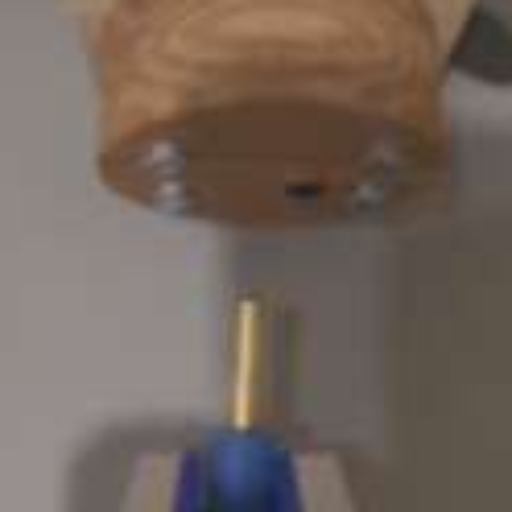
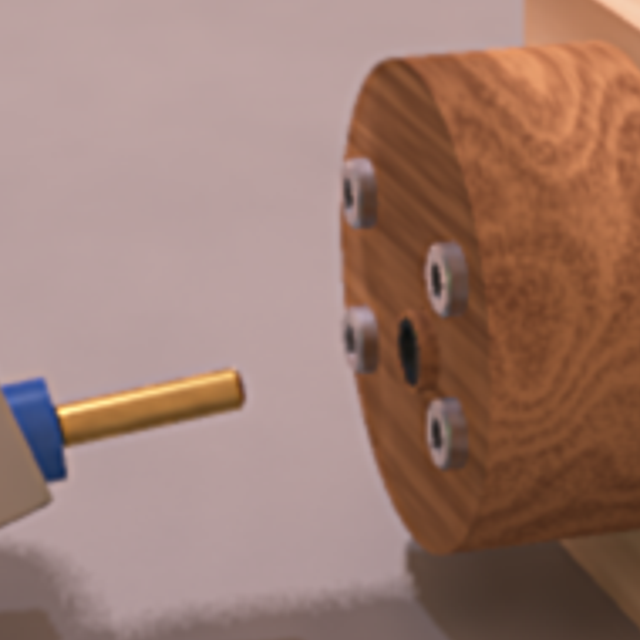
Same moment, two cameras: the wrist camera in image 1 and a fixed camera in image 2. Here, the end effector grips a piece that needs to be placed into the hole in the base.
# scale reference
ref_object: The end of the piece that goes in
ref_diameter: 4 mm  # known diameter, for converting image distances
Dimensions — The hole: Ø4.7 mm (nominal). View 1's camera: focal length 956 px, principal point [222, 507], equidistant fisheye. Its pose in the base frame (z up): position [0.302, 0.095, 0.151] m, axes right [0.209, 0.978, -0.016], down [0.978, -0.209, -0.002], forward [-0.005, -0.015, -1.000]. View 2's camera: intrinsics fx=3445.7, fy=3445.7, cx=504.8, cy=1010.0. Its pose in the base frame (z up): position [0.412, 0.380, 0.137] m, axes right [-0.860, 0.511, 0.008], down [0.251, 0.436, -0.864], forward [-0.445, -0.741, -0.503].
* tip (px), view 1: [249, 298]
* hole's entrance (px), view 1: [306, 189]
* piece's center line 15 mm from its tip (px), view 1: [243, 408]
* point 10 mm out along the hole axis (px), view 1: [308, 261]
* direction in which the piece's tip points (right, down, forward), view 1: [0.05, -0.99, -0.13]
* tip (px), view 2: [242, 387]
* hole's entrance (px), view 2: [409, 352]
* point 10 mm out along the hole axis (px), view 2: [305, 363]
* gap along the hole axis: 14.0 mm
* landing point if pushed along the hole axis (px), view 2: [384, 371]
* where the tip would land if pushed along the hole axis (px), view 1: [247, 200]
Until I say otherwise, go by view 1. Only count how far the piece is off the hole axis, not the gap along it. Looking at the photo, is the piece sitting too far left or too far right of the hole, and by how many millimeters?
Too far left, 8.0 mm
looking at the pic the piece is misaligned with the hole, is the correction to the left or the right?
to the right
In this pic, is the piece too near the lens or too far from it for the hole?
Too far
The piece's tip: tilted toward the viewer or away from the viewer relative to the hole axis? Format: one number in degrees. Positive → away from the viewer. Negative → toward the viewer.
-7.3
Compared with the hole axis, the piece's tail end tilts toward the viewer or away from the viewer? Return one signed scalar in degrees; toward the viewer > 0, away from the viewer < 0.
-7.3
